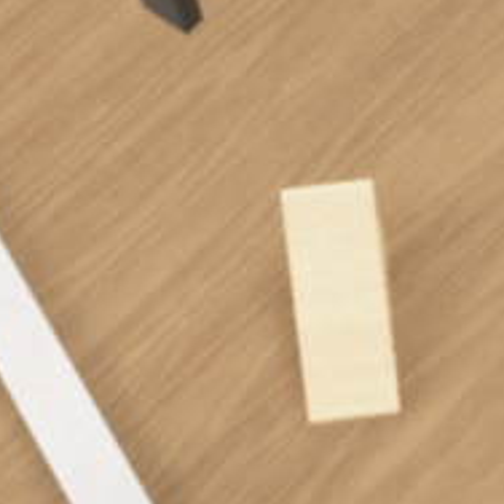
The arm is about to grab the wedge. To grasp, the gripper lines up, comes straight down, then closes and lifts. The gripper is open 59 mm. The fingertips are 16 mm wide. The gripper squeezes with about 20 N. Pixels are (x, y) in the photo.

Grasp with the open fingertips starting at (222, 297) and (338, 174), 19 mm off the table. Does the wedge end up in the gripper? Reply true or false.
false
